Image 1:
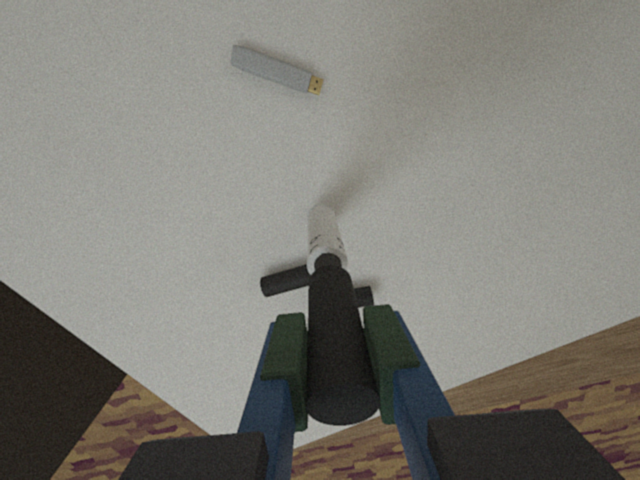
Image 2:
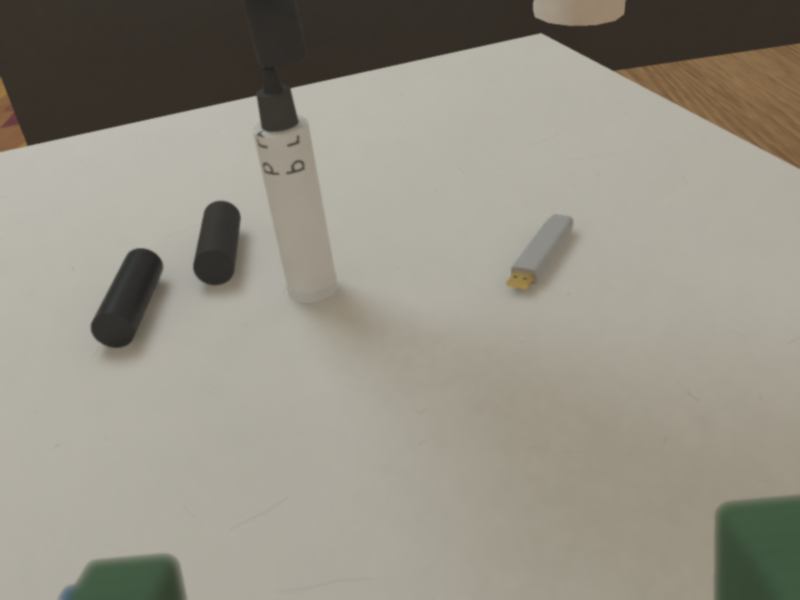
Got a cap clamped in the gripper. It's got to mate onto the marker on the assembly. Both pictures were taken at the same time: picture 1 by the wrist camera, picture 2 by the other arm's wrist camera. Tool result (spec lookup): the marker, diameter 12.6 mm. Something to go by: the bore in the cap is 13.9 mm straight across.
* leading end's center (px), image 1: (330, 282)
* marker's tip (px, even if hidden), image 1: (331, 290)
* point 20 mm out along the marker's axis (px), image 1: (336, 329)
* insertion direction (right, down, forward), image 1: [-0.04, -0.41, 0.91]
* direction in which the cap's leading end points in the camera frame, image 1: [-0.03, -0.47, 0.88]
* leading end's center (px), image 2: (283, 58)
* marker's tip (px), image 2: (268, 68)
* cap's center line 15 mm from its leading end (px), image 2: (271, 11)
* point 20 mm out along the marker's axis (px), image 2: (255, 4)
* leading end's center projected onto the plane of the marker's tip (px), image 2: (284, 66)
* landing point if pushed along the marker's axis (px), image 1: (329, 278)

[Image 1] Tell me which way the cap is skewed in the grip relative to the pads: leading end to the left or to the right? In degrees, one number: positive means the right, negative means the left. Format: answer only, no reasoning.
-0.4

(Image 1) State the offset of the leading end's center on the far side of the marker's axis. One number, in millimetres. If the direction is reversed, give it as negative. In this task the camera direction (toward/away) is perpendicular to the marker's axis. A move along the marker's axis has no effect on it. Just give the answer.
-5.3

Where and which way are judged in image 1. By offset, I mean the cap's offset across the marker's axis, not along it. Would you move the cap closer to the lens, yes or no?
No

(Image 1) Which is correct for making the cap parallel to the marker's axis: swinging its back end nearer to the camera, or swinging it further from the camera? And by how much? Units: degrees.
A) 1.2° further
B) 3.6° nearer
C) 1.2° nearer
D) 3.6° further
B

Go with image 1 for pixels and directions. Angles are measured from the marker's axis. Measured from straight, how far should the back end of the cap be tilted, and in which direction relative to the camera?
3.6°, toward the camera
